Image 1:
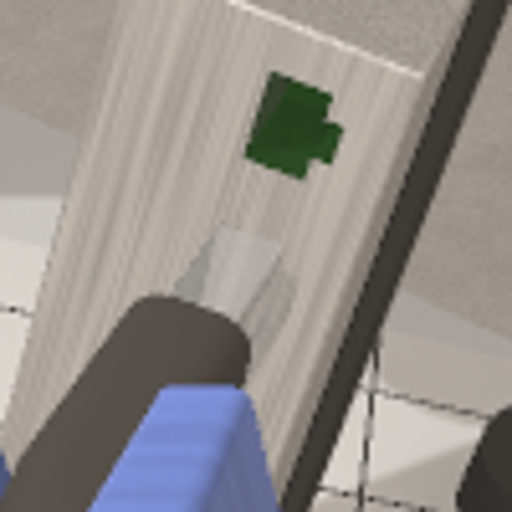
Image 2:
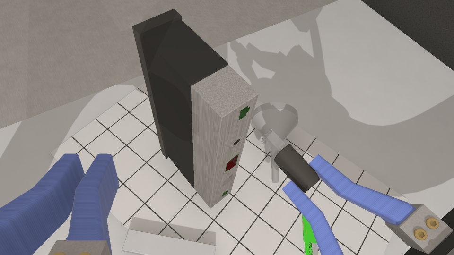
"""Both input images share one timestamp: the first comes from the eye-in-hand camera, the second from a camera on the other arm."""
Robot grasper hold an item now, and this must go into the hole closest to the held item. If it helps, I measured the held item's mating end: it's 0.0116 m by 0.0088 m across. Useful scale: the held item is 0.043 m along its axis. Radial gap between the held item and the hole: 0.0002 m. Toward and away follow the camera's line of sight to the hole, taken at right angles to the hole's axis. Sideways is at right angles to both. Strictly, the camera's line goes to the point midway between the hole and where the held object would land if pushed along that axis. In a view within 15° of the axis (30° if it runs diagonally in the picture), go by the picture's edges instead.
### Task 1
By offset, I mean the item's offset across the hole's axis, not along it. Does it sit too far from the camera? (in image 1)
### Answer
Yes.

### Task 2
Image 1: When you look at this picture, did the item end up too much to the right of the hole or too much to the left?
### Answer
right

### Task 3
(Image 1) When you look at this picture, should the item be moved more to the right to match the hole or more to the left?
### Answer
left
